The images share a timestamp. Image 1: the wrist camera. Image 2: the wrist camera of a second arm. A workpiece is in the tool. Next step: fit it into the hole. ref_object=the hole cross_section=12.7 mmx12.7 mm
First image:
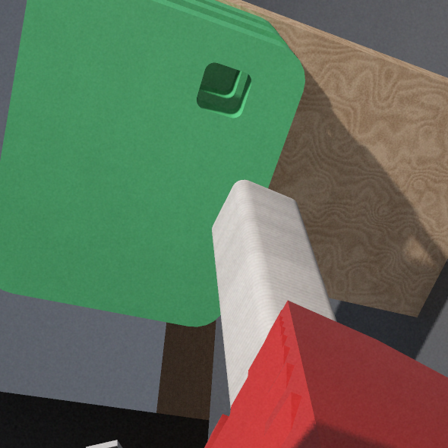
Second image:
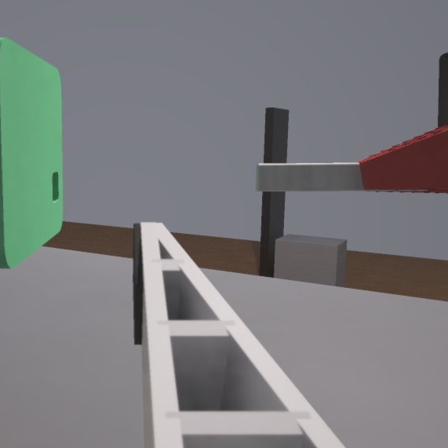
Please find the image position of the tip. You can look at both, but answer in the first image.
(255, 219)
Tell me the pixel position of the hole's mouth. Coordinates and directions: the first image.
(224, 91)
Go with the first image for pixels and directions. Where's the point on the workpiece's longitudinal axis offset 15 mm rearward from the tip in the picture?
(266, 270)
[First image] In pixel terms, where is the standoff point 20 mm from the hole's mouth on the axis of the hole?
(232, 114)
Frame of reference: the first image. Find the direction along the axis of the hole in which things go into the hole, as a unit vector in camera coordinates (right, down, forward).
[-0.21, -0.53, 0.82]
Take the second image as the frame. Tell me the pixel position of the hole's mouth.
(55, 187)
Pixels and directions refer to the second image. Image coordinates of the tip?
(257, 177)
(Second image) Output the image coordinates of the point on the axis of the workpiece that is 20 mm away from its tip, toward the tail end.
(306, 177)
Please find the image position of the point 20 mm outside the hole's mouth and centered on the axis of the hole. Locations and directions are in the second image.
(102, 187)
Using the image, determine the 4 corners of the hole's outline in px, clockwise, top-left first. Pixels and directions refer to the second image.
(52, 172), (58, 171), (58, 200), (52, 203)
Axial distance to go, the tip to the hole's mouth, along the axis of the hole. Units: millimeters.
85 mm
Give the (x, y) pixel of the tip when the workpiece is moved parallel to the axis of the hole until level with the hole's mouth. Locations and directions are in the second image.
(56, 176)
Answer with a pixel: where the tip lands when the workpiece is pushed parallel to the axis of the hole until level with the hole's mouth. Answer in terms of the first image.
(210, 76)
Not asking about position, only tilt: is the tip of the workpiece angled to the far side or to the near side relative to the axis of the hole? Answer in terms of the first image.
near side
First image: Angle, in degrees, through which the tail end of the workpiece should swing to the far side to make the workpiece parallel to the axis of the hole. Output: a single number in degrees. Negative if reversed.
-2
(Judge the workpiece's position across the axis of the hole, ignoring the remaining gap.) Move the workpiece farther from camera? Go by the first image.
Yes
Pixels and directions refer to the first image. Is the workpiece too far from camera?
No
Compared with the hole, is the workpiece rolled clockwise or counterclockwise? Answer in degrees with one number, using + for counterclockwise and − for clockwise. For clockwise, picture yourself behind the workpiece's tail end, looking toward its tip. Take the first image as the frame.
-7
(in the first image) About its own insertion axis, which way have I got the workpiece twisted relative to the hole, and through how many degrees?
Clockwise, through 7 degrees.
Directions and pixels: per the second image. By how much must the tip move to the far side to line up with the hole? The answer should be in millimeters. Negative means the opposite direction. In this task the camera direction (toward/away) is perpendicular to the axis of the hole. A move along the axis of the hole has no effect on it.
-2
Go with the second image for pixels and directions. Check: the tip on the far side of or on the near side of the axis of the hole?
far side
